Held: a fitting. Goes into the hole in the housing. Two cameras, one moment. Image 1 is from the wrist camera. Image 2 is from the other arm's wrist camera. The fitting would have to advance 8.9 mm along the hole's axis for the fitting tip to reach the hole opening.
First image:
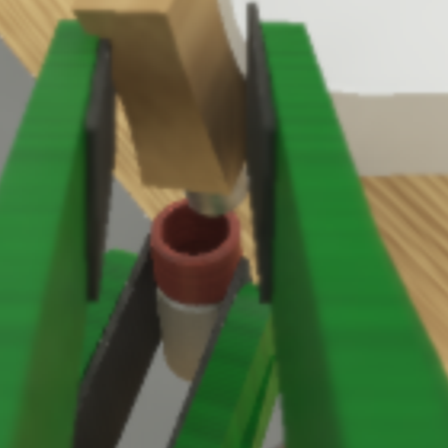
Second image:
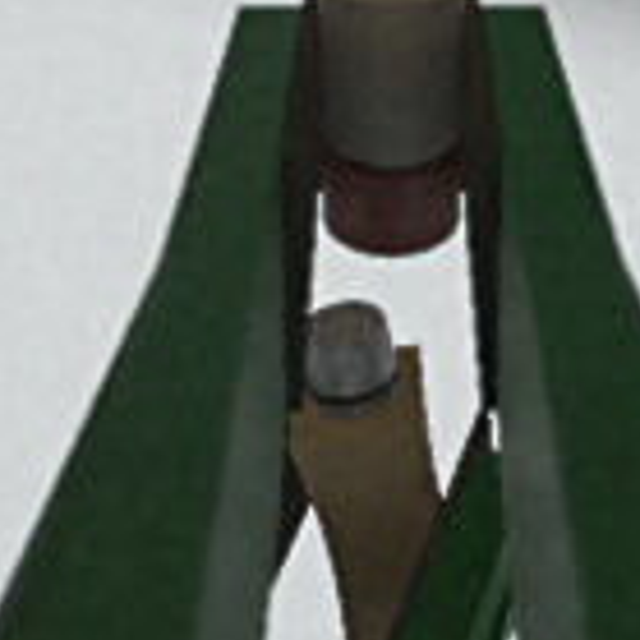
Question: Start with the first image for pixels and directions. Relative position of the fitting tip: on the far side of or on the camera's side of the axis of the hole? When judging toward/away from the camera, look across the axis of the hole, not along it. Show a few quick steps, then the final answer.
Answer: The first image: leading end at (218,191), hole at (195,228)
The second image: leading end at (341,324), hole at (391,222)
Let g be the gap along the axis, d the offset away from the first image's camera, and s the offset to the right in the first image
s ≈ 3.2 mm
In the first image it looks 3.9 mm out along the axis: 0.68 g + 0.73 d - 0.01 s = 3.9
In the second image it looks 8.2 mm out along the axis: 0.83 g - 0.51 d - 0.22 s = 8.2
Solving: g = 8.9 mm, d = -2.9 mm
So: Camera's side
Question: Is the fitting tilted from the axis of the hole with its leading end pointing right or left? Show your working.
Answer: Leading end at (218,191)
20 mm back along its center line: (173,65)
If it were straight, that would be at (209,60)
The difference has a component of 36.4 px left
At about 9.25 px/mm, that's 36.4 / 9.25 = 3.9 mm
Its back end leans asin(3.9 / 20) = 11° that way, so its leading end points right
So: Right
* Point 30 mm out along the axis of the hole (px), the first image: (178,37)
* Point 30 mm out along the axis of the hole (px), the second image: (391,513)
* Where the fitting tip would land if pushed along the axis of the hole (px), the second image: (339,232)
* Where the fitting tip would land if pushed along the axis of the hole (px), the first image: (222,244)
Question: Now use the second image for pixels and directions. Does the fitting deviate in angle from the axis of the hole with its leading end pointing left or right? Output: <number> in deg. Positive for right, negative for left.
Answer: -11
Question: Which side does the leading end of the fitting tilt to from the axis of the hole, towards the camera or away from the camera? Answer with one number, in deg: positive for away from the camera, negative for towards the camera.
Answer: +4
